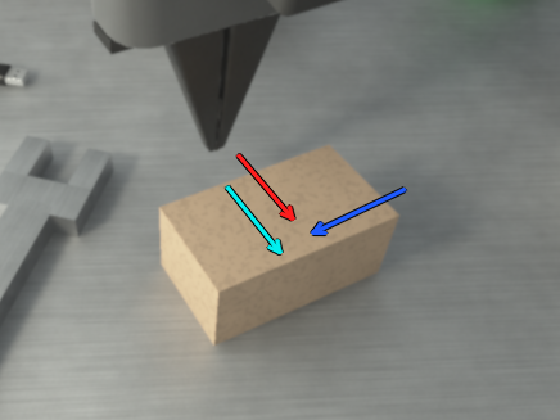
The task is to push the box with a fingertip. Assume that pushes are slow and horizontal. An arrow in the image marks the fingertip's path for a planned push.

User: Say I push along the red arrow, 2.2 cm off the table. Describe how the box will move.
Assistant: It slides, and turns clockwise by about 10° (seen from above).
